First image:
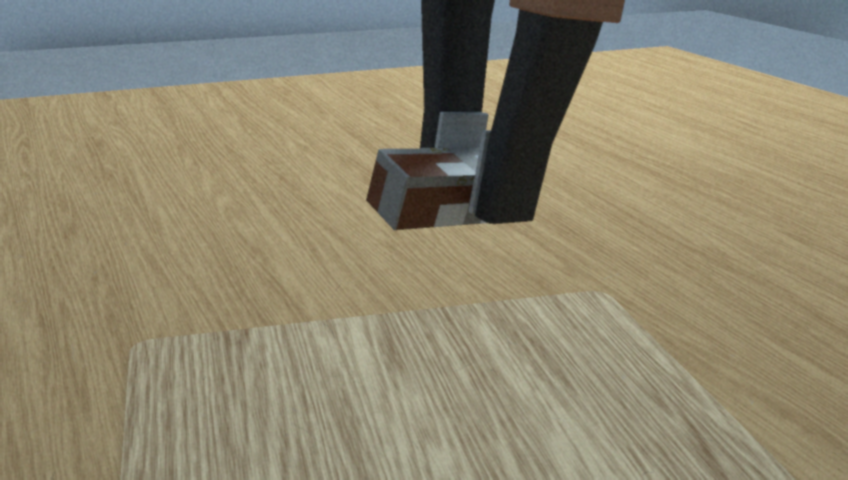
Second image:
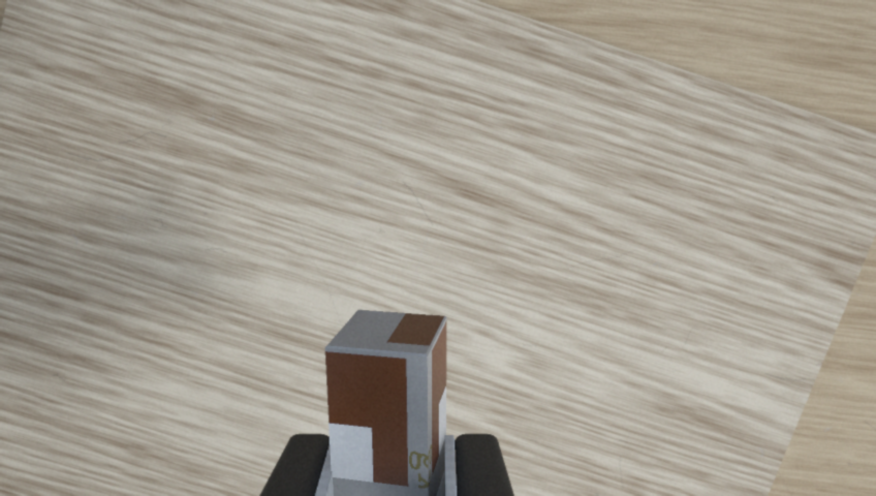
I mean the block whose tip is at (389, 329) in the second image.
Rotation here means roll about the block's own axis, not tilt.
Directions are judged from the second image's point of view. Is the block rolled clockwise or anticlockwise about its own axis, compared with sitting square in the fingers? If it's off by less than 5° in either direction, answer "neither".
clockwise

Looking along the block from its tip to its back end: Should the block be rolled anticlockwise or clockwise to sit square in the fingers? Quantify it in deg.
anticlockwise, 11°

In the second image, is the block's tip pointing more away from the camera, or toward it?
toward
